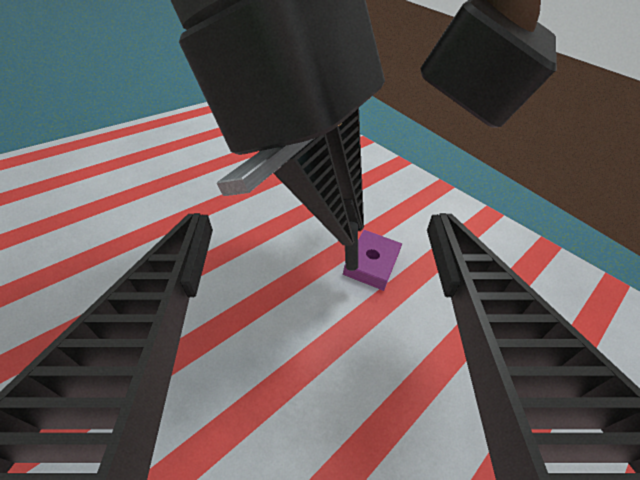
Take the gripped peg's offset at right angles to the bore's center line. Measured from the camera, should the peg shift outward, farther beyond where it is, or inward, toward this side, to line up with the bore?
Outward
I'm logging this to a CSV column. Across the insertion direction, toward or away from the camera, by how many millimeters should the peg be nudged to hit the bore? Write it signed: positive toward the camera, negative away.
-24.3
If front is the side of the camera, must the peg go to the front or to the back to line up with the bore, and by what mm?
To the back, 24.3 mm.
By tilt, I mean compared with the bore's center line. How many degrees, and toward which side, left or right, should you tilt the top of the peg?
11.4 degrees, right
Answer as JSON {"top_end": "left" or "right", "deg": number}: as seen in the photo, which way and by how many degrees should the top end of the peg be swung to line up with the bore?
{"top_end": "right", "deg": 11.4}
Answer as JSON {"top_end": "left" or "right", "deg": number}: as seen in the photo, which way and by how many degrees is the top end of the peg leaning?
{"top_end": "left", "deg": 11.4}
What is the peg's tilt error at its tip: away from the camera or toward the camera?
The tip is off by 5.6° toward the camera.
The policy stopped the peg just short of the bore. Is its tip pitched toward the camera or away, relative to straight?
Its tip is pitched toward the camera.
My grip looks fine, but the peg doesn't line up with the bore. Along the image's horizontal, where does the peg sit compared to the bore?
To the left of it.
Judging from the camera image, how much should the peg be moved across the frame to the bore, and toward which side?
10.4 mm toward the right
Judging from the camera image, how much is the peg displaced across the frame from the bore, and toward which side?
10.4 mm toward the left
